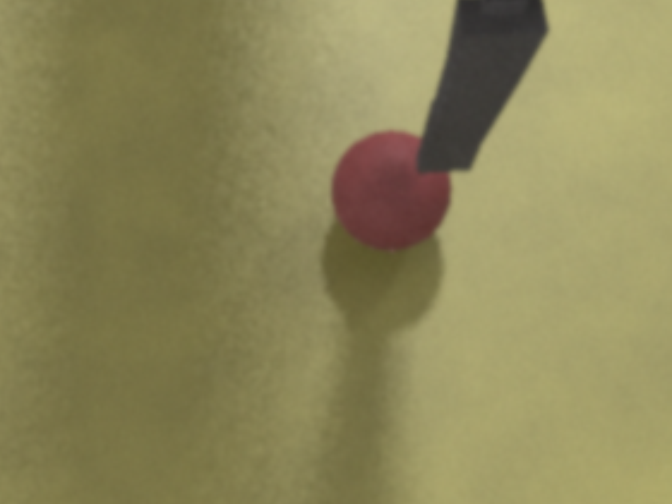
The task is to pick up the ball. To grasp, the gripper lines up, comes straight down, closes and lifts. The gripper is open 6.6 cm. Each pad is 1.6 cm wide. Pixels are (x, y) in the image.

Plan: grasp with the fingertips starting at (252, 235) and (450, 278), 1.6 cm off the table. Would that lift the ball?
No
